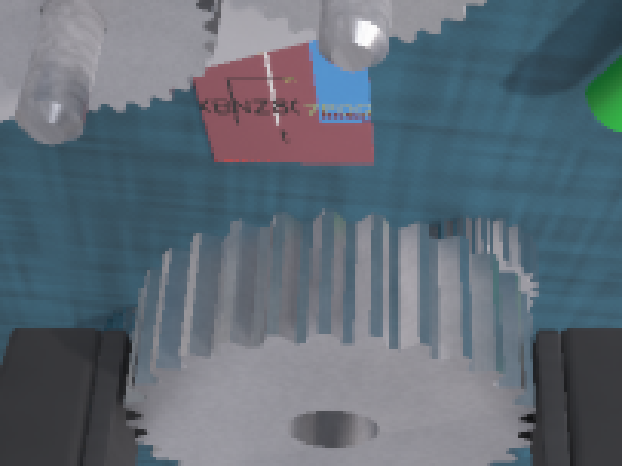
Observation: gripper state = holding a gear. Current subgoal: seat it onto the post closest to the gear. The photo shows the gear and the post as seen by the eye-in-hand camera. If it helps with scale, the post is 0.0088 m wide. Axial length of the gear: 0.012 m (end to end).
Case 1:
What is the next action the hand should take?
It's lined up and straight, so push it straight on.
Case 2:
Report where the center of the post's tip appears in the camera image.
(352, 57)
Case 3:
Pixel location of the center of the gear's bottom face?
(336, 319)
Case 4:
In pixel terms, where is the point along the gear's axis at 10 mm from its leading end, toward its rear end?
(333, 407)
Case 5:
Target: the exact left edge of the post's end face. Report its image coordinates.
(331, 55)
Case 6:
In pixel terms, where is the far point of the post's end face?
(351, 71)
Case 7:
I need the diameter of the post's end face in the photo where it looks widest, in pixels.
42 px
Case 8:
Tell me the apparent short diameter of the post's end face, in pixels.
28 px
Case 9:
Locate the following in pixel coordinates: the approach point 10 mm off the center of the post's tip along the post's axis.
(348, 122)
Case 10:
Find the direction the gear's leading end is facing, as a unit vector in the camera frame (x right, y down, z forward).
[0.00, -0.86, 0.51]
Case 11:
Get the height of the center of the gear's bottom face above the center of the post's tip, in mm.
36 mm
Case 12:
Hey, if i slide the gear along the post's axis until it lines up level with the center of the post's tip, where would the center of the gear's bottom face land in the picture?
(352, 57)
